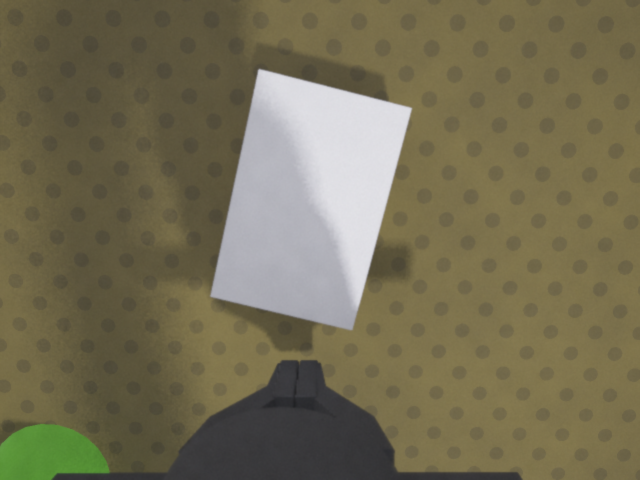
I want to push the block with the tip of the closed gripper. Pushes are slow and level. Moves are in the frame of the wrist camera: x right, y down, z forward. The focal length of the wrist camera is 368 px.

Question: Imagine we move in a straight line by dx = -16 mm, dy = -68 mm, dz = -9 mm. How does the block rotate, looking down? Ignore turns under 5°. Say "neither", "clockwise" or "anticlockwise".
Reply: clockwise
